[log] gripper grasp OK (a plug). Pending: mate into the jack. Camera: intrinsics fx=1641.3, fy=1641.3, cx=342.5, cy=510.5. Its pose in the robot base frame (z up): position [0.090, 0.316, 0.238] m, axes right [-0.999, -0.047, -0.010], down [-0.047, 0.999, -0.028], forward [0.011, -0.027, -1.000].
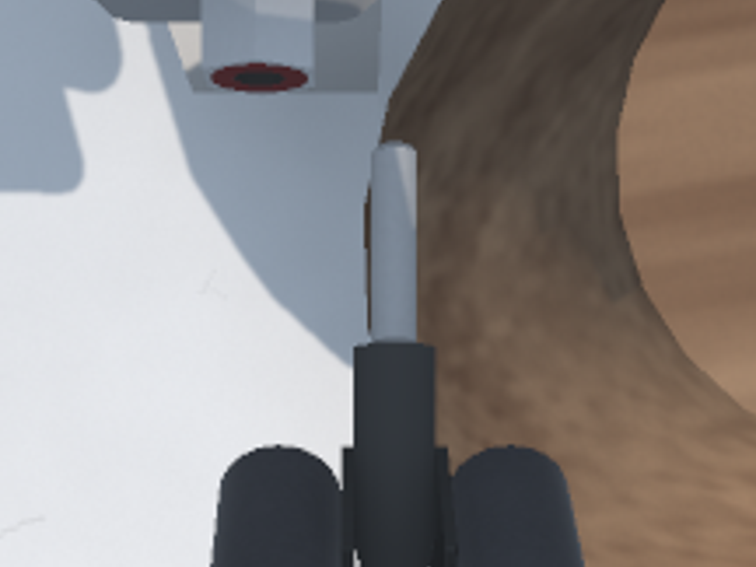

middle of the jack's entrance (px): (259, 78)
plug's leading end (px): (394, 146)
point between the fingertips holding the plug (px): (392, 524)
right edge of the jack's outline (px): (285, 78)
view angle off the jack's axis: 73.7°
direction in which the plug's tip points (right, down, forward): [0.00, -1.00, 0.03]
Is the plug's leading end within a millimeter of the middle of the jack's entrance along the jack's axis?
no
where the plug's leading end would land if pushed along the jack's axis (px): (394, 111)
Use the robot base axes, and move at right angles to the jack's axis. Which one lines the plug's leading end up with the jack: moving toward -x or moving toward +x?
+x
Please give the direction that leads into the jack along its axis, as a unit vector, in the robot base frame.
[0.05, -1.00, 0.00]
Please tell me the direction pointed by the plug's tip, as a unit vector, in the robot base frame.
[0.05, -1.00, 0.00]
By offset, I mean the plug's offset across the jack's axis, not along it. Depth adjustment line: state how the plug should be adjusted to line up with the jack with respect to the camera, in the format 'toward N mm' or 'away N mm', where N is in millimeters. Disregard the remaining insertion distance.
toward 10 mm
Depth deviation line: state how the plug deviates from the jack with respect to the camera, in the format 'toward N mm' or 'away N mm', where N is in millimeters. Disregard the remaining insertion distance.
away 10 mm
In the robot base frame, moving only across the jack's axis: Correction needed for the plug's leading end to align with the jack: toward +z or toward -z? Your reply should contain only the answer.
+z
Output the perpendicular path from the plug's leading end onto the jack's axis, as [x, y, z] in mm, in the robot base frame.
[11.3, 0.5, 10.2]
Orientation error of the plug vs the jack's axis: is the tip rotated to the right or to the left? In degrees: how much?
0.0°
